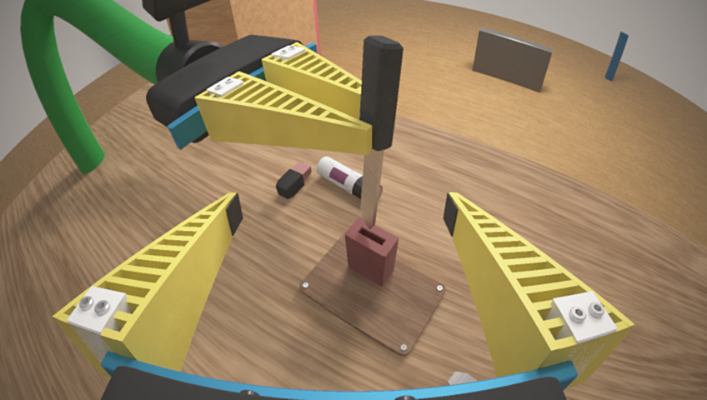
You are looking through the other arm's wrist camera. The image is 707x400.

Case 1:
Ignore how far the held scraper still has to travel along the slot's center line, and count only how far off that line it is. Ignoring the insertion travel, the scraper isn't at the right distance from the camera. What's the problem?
It's too far from the camera.
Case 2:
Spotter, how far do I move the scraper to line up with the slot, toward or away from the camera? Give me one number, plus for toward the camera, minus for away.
+3.6 mm
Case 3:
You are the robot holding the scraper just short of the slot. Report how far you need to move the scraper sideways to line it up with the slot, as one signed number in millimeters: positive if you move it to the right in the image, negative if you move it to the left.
+3.3 mm
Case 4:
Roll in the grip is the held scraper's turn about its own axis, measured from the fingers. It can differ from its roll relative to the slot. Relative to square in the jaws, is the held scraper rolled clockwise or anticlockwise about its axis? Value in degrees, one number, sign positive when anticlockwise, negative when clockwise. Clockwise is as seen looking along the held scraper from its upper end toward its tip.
-30
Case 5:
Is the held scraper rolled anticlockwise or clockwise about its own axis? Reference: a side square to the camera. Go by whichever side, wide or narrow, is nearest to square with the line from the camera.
anticlockwise
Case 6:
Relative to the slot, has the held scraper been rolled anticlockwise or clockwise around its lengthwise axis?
clockwise
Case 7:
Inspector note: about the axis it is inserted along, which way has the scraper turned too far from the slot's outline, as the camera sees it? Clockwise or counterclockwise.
clockwise
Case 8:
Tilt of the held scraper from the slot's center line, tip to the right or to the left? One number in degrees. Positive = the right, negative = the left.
-4
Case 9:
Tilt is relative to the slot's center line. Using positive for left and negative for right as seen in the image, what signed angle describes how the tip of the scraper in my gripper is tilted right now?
4°
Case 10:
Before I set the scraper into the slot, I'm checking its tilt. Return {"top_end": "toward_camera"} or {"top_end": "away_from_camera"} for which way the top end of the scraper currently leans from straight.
{"top_end": "away_from_camera"}
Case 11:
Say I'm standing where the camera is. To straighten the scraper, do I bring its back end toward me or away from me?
Toward
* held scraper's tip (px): [366, 224]
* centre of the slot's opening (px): [371, 236]
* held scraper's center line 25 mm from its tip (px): [369, 196]
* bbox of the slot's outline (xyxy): [358, 227, 385, 244]
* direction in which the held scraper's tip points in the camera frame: [-0.04, 0.74, 0.68]
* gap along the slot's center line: 8.5 mm
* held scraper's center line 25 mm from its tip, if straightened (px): [366, 200]
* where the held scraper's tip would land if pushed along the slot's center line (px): [366, 231]
